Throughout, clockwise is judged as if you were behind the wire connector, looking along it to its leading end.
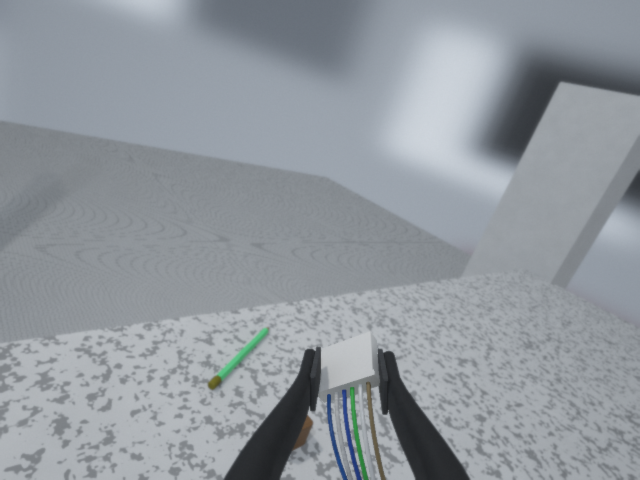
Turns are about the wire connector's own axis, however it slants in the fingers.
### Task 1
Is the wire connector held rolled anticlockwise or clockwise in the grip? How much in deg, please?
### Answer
Anticlockwise, 30 degrees
